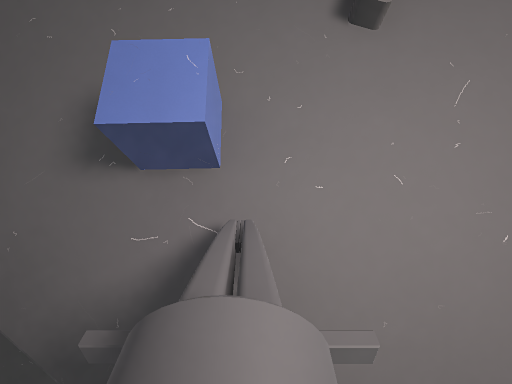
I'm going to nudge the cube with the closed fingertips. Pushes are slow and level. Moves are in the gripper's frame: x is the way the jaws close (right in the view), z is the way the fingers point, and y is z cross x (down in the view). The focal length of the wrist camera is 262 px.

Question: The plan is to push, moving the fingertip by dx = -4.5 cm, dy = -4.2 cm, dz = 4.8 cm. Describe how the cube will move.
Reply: It slides along with almost no turn.

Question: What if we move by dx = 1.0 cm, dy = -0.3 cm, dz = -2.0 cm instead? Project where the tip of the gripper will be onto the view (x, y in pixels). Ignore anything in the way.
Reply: (257, 244)

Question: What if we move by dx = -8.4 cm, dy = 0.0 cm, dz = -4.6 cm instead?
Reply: (42, 289)
